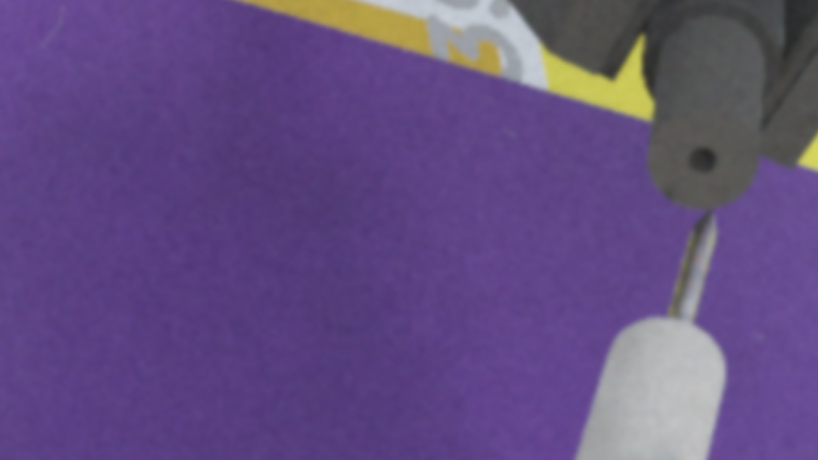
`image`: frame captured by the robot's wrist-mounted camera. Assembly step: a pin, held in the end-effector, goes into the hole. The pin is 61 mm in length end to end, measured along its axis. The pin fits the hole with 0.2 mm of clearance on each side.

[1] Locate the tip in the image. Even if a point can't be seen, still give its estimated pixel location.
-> [709, 210]

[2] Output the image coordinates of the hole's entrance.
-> [702, 160]

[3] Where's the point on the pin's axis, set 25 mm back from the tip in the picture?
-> [654, 411]

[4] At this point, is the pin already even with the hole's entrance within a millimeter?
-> no

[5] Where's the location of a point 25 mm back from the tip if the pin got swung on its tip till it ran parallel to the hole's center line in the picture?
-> [692, 428]

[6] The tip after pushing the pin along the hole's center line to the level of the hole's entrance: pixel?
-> [713, 165]

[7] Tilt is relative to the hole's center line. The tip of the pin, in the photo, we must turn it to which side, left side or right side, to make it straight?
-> left

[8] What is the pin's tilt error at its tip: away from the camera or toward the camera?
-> The tip is off by 2.4° away from the camera.

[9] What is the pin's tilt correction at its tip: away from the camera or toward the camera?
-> The tip needs 2.4° toward the camera.

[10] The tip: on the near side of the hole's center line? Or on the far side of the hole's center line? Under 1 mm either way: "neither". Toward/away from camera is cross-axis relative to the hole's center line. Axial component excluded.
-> neither
